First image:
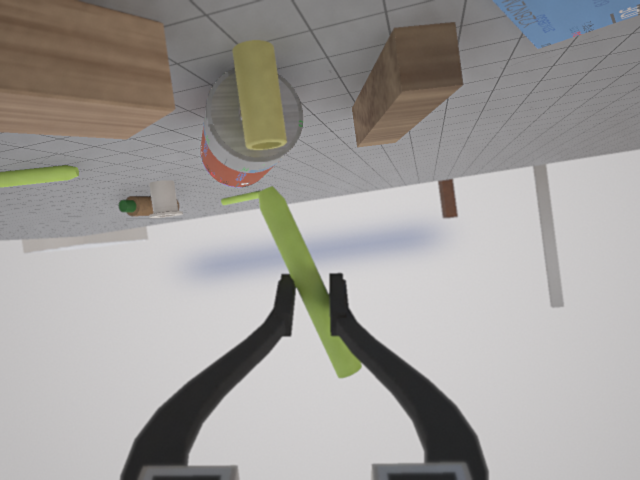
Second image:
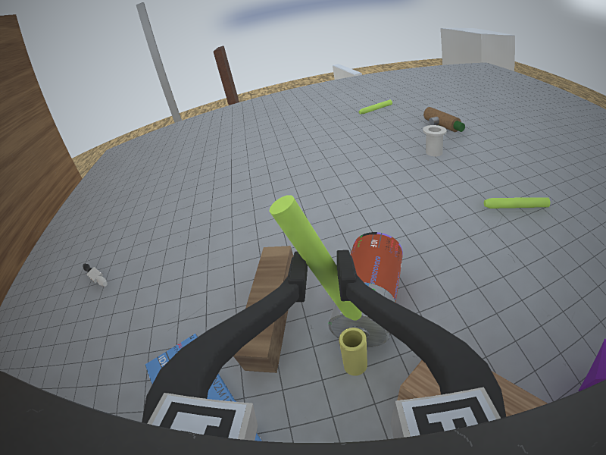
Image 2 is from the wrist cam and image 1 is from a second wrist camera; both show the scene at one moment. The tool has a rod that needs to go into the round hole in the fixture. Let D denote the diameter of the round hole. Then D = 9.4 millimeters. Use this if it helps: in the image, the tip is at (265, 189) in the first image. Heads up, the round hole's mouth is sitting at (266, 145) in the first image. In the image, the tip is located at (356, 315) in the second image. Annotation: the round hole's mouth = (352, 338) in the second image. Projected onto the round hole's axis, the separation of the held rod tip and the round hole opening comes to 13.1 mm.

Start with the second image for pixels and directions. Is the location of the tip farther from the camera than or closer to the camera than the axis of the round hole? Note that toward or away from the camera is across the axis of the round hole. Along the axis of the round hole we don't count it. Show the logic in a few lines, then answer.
The second image: tip at (356, 315), round hole at (352, 338)
The first image: tip at (265, 189), round hole at (266, 145)
Let g be the gap along the axis, d the offset away from the second image's camera, and s the offset to the right in the second image
s ≈ 2.8 mm
In the second image it looks 10.1 mm out along the axis: 0.5 g + 0.87 d - 0.02 s = 10.1
In the first image it looks 13.7 mm out along the axis: 0.98 g + 0.21 d + 0.02 s = 13.7
Solving: g = 13.0 mm, d = 4.2 mm
Answer: Farther
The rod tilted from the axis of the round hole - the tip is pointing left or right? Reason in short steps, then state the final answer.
Tip at (356, 315)
50 mm back along its center line: (303, 237)
If it were straight, that would be at (346, 228)
The difference has a component of 44.1 px left
At about 3.03 px/mm, that's 44.1 / 3.03 = 14.6 mm
Its tail end leans asin(14.6 / 50) = 17° that way, so its tip points right
Answer: Right
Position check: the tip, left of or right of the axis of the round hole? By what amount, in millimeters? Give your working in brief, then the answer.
Tip at (356, 315), round hole at (352, 338)
Gap along the axis ≈ 13.1 mm
Pushed straight in, it lands at (357, 330)
Its miss has a component of 5.9 px right
Scale that way ≈ 2.13 px/mm
Offset = 5.9 / 2.13 = 2.8 mm
Answer: 2.8 mm right
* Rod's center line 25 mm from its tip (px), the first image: (298, 260)
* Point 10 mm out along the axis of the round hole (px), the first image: (271, 177)
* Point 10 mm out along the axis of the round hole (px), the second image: (351, 327)
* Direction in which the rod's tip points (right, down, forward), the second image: [0.46, 0.70, 0.54]
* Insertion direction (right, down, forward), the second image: [0.18, 0.77, 0.62]
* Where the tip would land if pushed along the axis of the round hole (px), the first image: (259, 149)
